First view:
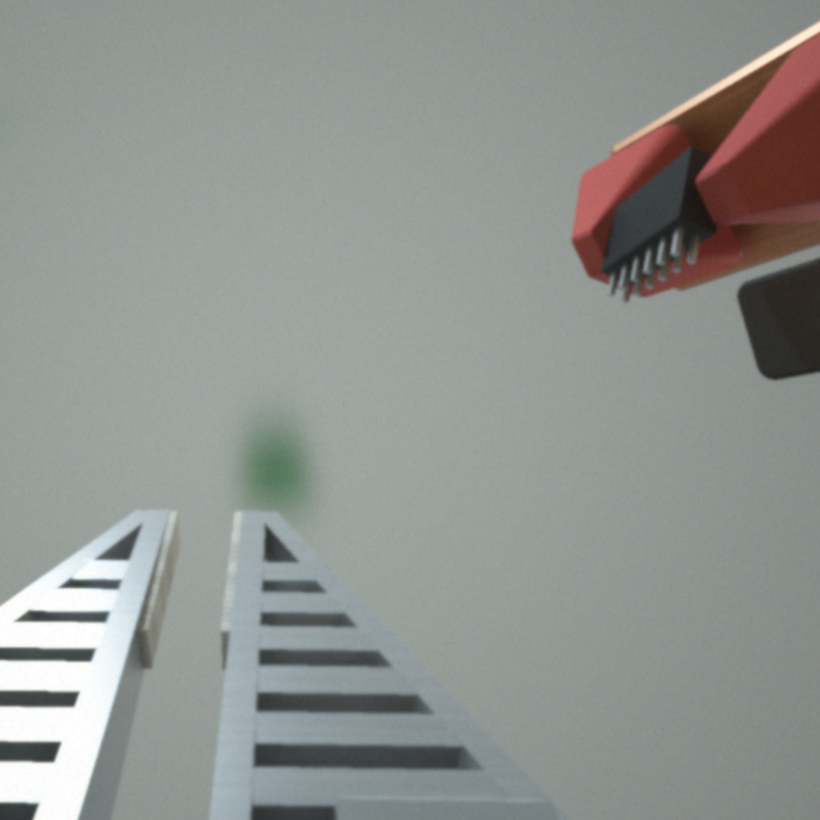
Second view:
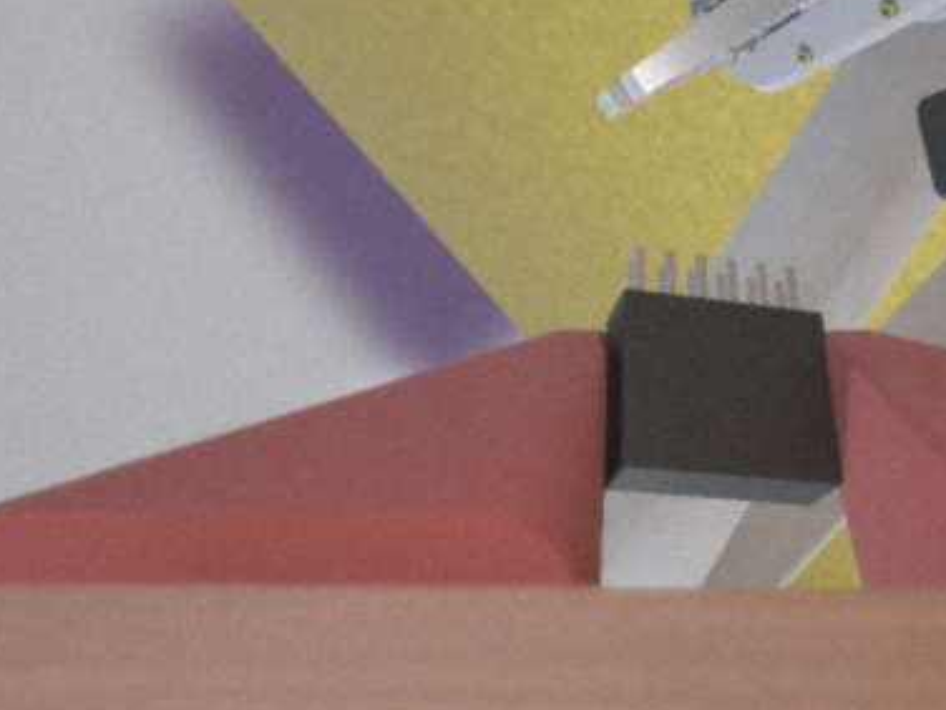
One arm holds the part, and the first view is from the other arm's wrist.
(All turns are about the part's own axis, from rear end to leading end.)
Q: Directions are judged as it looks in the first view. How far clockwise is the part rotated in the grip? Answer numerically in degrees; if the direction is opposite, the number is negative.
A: -14
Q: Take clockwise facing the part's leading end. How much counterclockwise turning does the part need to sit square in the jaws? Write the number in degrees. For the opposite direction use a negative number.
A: -14
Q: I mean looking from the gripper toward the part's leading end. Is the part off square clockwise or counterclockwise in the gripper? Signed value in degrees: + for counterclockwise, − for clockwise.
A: -14
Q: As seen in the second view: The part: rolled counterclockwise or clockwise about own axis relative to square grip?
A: clockwise
